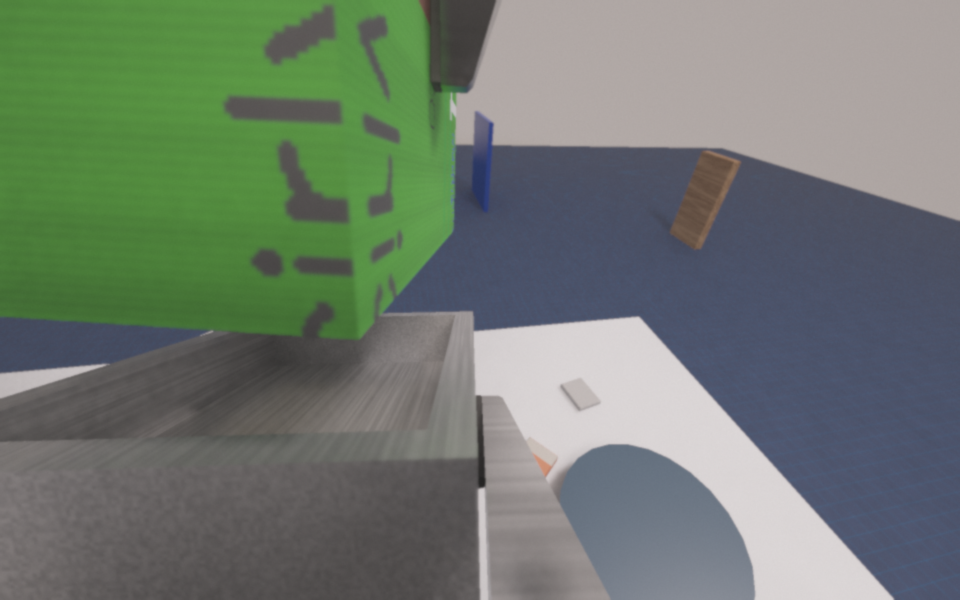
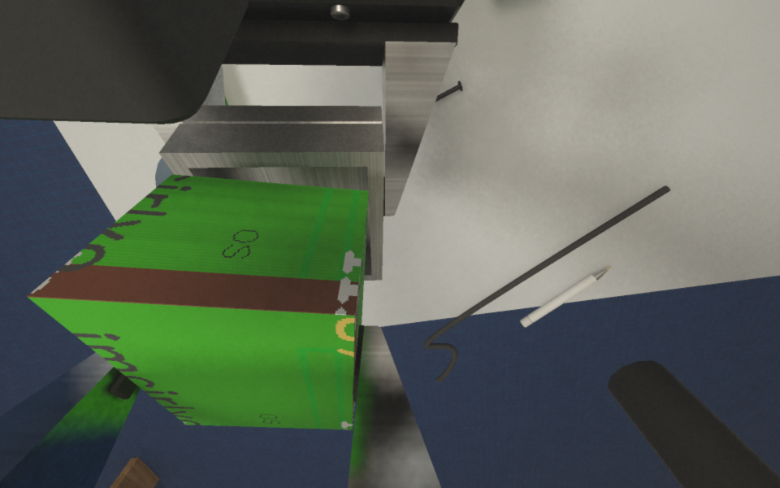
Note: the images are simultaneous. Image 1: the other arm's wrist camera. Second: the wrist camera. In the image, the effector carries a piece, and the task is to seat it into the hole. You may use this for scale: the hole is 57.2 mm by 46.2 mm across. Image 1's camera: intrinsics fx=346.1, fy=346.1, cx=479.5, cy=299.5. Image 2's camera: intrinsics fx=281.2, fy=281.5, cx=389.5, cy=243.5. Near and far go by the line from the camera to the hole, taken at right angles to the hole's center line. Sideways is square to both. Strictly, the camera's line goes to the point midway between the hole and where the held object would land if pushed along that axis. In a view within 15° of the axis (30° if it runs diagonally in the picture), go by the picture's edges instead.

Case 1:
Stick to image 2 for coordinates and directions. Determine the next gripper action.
Swing the piece's rear end 7° to the right and 10° further from the camera, pivoting on its leading end. Roll it 4° anticlockwise, as seen from its rear end. Move the piece 2.3 mm to the right and 6.5 mm further from the camera. Then push it straight in.
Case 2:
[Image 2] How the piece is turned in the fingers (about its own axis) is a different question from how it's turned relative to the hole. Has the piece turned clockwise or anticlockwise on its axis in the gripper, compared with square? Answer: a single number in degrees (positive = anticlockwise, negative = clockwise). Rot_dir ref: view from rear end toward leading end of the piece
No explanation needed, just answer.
-4
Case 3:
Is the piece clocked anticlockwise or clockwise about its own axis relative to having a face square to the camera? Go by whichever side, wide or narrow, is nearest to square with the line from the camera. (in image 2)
anticlockwise
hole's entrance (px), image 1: (312, 348)
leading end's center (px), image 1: (282, 249)
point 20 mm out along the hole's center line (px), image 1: (302, 229)
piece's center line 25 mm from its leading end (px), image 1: (253, 44)
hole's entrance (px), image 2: (302, 235)
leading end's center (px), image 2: (289, 265)
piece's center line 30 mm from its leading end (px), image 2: (251, 369)
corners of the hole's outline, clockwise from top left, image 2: (187, 167), (367, 166), (371, 275), (261, 278)
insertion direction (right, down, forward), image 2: [-0.05, -0.80, 0.60]
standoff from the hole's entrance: 16.8 mm
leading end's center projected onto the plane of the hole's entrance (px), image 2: (297, 221)
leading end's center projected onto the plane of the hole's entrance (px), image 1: (293, 360)
